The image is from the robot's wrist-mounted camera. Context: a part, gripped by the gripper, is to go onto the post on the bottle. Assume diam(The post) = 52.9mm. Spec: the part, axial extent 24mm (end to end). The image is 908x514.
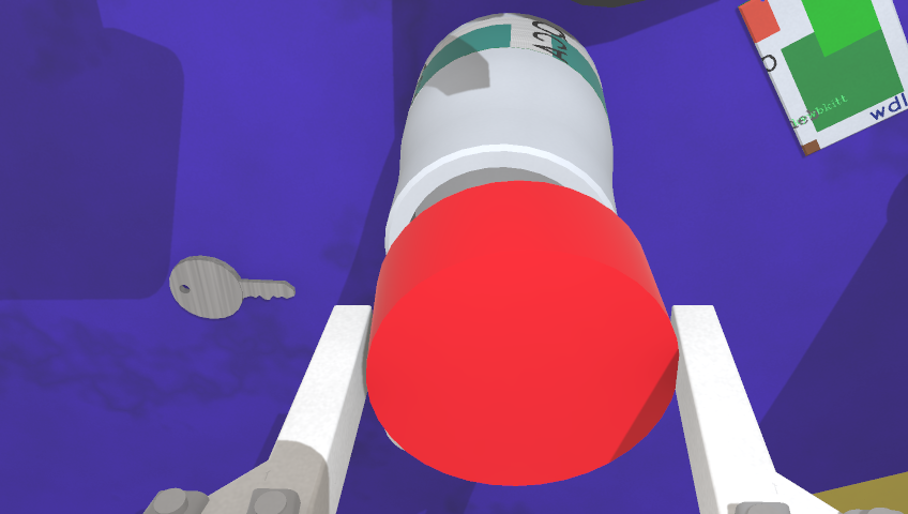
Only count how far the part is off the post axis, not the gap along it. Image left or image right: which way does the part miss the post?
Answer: Image right
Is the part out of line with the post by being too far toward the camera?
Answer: No
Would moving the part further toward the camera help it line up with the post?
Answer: Yes
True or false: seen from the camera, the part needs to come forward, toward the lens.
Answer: True
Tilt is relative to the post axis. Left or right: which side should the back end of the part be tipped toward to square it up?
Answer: Left
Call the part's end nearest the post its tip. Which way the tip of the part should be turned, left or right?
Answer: It should be turned to the right.
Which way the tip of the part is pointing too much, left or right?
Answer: It points too much to the left.
